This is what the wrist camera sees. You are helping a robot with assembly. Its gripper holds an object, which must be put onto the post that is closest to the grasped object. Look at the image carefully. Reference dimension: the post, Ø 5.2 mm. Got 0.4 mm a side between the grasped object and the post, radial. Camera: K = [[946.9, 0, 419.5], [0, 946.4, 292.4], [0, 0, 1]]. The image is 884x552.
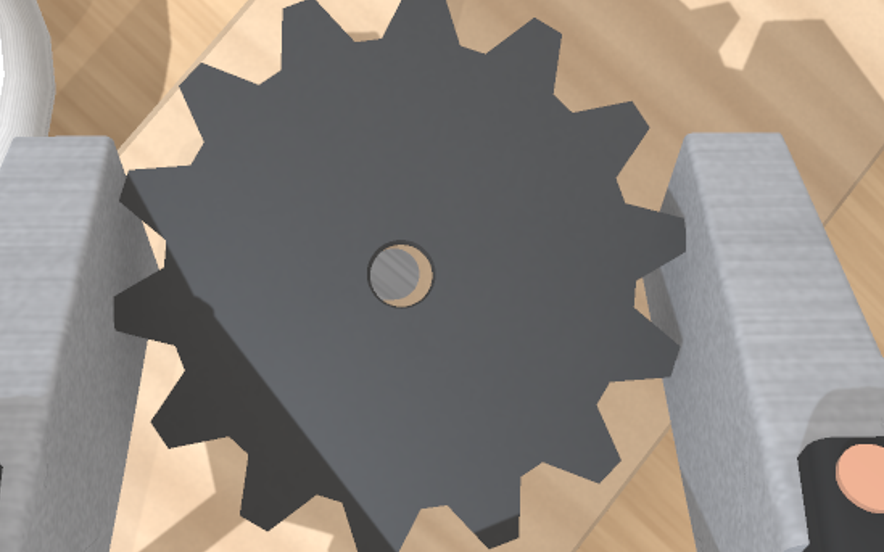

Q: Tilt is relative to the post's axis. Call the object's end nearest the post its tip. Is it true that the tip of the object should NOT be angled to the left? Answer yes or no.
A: no
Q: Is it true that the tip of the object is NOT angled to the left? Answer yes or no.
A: yes
